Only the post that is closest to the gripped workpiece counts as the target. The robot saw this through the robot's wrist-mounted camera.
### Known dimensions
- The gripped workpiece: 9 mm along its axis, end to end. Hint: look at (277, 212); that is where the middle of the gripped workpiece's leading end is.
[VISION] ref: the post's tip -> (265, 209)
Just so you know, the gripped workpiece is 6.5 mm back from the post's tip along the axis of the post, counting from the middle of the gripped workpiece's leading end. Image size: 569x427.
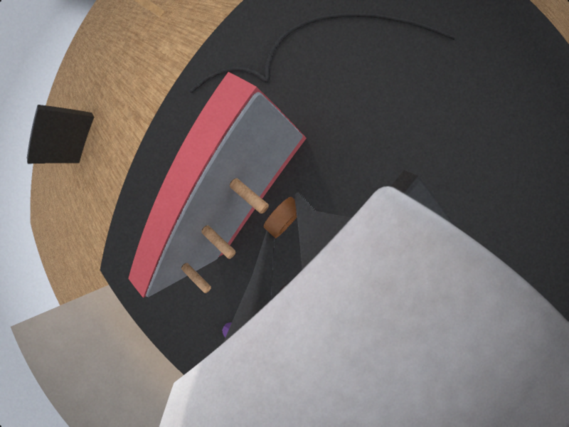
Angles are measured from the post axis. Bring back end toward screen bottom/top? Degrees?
Toward screen top, 3°

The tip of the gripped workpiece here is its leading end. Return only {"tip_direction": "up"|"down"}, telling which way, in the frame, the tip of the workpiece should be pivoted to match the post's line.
{"tip_direction": "down"}

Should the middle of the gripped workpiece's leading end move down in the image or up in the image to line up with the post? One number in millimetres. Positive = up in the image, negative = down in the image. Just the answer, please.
-3.6

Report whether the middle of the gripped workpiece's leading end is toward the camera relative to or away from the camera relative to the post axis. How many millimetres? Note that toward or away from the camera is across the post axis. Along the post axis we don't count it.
Unclear from this view: probably between 4.0 mm toward and 7.0 mm away. I'd look again from closer, or from another side.

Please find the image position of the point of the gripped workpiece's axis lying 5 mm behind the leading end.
(283, 217)

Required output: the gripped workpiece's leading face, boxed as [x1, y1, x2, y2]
[263, 196, 291, 227]

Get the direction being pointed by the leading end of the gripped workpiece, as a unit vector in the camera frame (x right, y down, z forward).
[-0.73, -0.67, 0.15]

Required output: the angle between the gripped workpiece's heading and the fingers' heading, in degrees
68

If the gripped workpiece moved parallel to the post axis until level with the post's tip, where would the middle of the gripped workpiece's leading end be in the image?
(269, 205)
